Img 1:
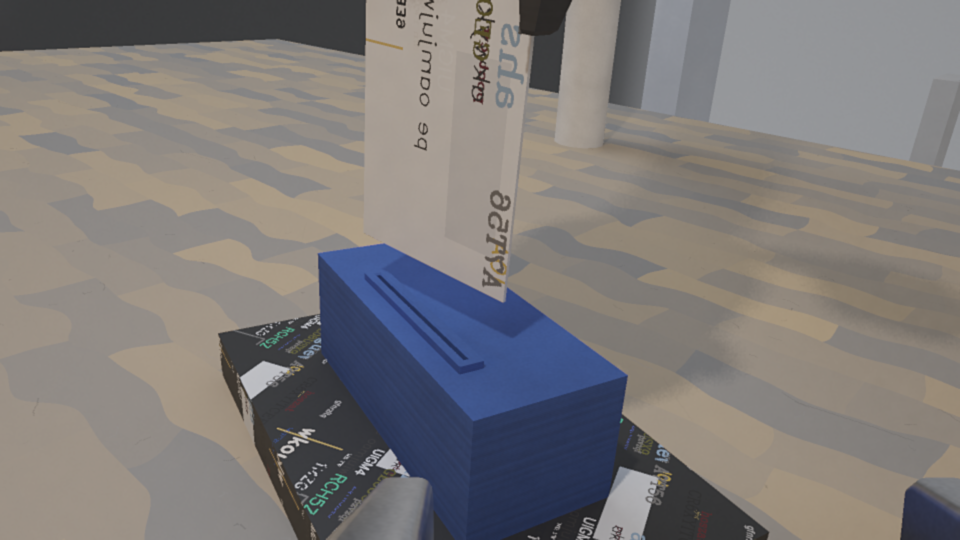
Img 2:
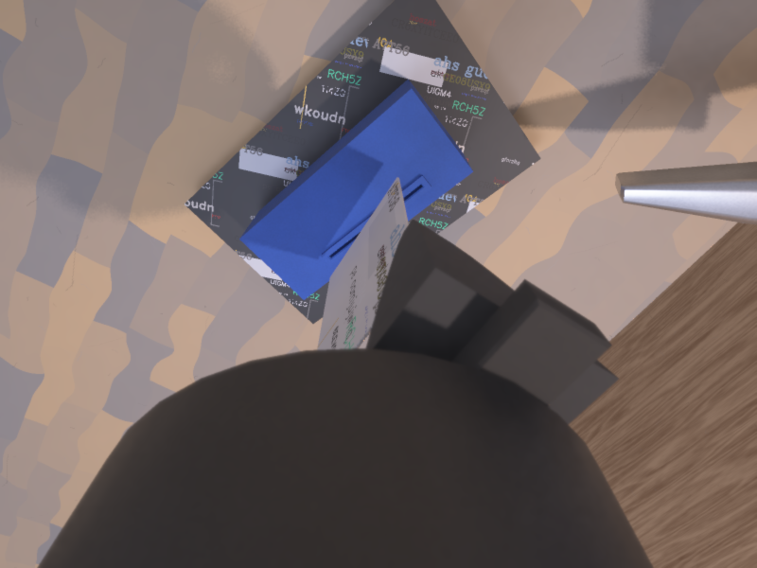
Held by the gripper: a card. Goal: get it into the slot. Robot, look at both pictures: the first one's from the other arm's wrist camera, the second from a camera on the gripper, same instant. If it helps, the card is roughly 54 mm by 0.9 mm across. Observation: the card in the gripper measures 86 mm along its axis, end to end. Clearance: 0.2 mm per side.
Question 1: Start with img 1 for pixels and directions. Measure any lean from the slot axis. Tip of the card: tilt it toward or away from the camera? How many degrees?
Toward, 2°
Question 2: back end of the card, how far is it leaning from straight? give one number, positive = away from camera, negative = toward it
-2°
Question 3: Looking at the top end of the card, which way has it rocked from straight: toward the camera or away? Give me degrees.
Toward the camera, 2°
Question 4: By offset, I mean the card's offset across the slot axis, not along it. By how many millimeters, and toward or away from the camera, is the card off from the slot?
4 mm away from the camera.
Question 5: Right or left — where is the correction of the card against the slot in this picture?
Left
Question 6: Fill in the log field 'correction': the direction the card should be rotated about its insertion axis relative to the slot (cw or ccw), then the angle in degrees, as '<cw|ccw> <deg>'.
cw 17
